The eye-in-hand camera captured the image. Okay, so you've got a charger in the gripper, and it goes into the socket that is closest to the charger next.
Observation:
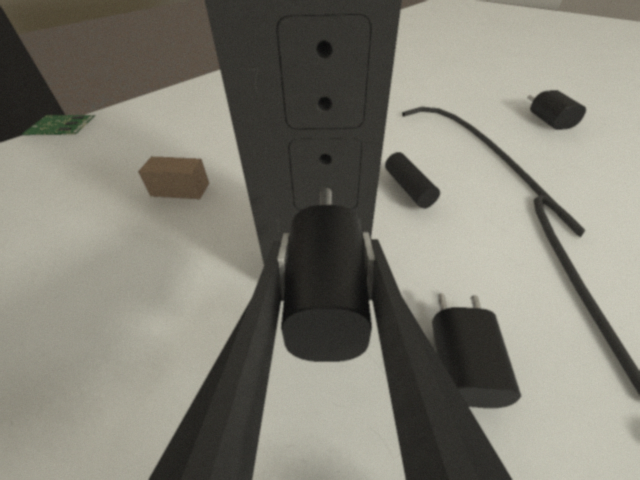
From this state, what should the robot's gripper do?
It's lined up and straight, so push it straight in.
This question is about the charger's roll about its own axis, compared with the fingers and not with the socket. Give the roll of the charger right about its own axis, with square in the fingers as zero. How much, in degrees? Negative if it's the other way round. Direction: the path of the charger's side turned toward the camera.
0
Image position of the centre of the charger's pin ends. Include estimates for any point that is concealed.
(325, 209)
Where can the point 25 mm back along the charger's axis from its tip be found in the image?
(326, 255)
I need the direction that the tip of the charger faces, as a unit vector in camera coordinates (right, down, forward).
[0.01, -0.72, 0.70]
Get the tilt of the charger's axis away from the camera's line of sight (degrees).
40
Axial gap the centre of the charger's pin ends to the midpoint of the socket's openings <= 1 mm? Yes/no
No
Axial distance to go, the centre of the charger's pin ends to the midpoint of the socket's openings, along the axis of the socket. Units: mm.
23.3 mm
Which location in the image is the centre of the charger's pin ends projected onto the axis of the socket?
(325, 210)
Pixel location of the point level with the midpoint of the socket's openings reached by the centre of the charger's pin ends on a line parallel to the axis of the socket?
(325, 177)
